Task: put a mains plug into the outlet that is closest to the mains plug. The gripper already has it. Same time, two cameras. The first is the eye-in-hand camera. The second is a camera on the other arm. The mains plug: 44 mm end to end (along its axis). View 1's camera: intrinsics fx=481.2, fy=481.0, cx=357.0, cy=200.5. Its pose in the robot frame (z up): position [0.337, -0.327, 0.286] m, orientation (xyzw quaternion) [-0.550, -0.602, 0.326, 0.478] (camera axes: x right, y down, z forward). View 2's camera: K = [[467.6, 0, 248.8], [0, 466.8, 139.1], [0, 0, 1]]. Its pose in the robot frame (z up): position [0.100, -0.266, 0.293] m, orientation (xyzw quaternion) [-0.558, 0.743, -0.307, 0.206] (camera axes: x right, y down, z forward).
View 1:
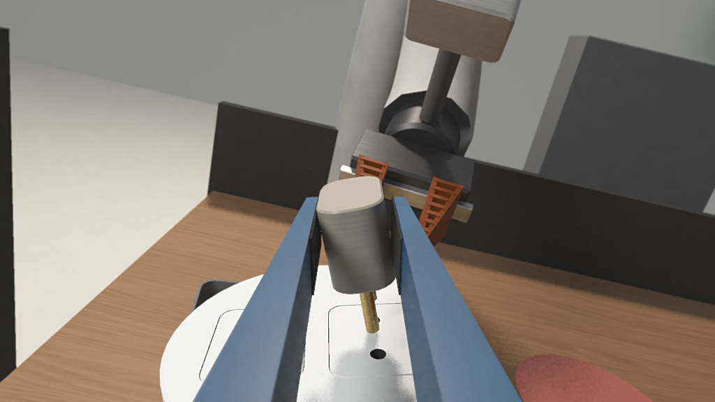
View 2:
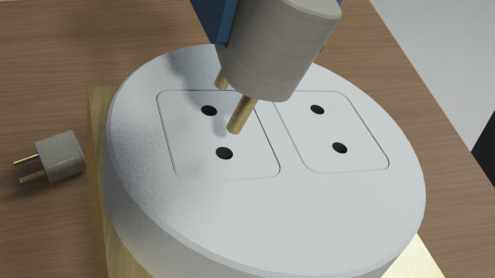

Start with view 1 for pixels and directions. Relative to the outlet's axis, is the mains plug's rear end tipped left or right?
left

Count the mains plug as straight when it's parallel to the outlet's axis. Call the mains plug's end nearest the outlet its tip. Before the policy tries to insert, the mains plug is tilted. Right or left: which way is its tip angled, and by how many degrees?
Right, 9 degrees

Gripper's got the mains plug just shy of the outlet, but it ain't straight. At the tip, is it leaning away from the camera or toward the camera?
Toward

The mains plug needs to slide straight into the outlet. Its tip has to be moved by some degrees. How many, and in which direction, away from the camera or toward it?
2 degrees, away from the camera.
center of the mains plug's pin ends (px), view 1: (372, 314)
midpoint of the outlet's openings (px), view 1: (375, 336)
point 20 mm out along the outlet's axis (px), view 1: (375, 285)
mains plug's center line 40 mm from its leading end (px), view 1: (352, 204)
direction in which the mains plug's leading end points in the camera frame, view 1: [0.17, 0.93, 0.32]
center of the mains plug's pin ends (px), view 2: (226, 107)
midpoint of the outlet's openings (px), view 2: (216, 130)
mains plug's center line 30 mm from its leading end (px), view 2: (269, 23)
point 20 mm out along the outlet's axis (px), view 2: (230, 79)
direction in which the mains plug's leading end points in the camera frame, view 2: [-0.40, 0.68, 0.62]
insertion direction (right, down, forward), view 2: [-0.25, 0.71, 0.66]
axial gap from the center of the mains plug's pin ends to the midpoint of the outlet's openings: 9 mm
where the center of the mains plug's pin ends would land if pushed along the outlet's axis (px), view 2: (219, 129)
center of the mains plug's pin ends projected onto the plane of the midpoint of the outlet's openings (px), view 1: (371, 337)
